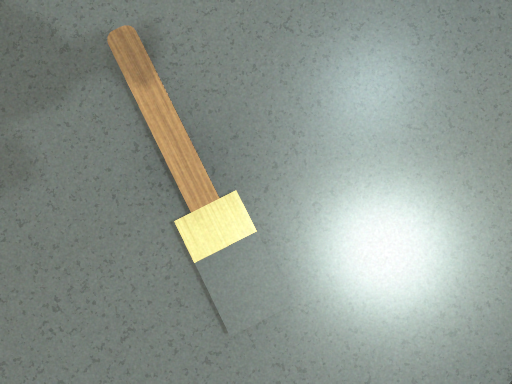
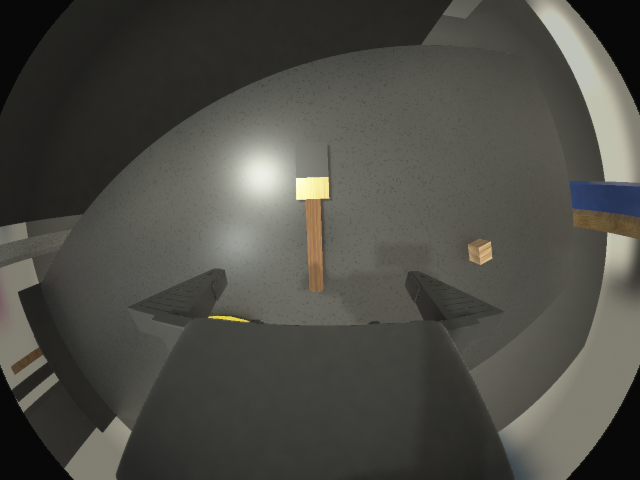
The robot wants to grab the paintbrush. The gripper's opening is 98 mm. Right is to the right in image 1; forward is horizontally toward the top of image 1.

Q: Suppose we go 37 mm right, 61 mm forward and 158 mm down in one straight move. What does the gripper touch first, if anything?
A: The paintbrush
